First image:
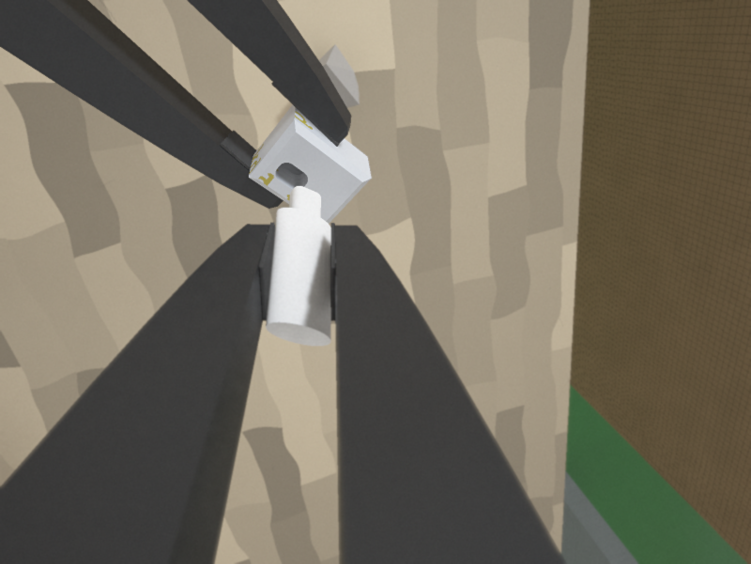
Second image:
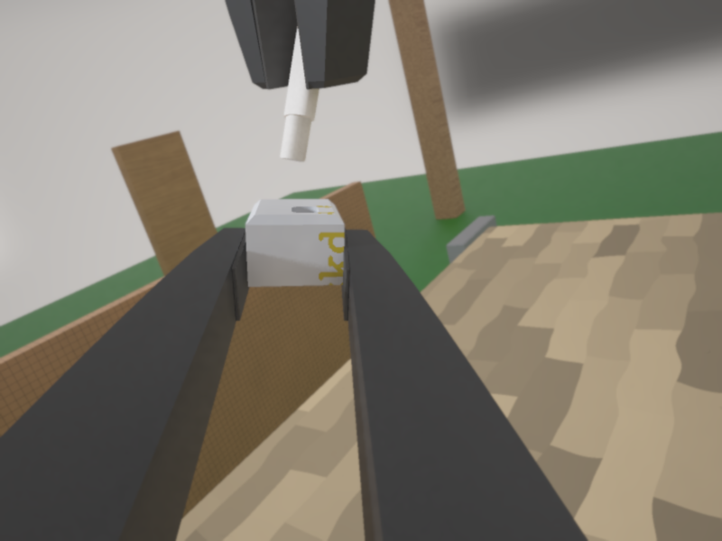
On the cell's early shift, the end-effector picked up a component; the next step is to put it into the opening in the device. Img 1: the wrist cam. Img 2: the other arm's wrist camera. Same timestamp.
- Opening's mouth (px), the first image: (291, 176)
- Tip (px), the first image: (305, 195)
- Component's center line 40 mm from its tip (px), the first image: (299, 320)
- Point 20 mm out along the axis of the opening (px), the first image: (289, 214)
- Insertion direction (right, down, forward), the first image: [-0.09, -0.62, 0.78]
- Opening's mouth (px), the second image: (304, 209)
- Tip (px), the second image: (292, 159)
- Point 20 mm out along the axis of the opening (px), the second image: (303, 121)
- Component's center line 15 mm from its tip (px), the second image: (302, 94)
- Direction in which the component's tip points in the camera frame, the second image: [-0.18, 0.97, 0.15]
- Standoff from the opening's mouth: 11 mm
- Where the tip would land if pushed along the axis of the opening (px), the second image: (293, 207)
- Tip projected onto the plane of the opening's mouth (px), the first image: (306, 175)
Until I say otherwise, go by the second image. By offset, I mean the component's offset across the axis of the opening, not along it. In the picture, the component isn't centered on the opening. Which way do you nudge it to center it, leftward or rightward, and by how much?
Rightward, 3 mm
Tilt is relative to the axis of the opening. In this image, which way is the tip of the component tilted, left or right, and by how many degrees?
Left, 10 degrees
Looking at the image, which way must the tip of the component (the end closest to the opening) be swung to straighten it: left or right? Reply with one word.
right
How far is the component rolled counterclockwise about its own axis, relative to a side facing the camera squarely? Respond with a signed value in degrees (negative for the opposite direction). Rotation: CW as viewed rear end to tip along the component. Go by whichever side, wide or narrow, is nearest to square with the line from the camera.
+11
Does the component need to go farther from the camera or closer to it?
Closer to the camera, by 3 mm.
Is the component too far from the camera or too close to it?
Too far from the camera, by 3 mm.
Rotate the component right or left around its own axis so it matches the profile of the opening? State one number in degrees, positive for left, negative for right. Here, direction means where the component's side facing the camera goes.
+11
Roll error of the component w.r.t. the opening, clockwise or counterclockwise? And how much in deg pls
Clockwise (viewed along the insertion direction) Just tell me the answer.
Counterclockwise, 11°
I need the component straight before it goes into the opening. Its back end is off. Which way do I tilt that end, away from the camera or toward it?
Toward the camera.
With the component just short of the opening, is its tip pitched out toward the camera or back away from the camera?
Out toward the camera
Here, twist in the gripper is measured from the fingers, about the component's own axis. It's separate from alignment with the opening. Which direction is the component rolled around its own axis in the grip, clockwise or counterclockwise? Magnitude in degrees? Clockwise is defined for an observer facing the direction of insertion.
Clockwise, 28°
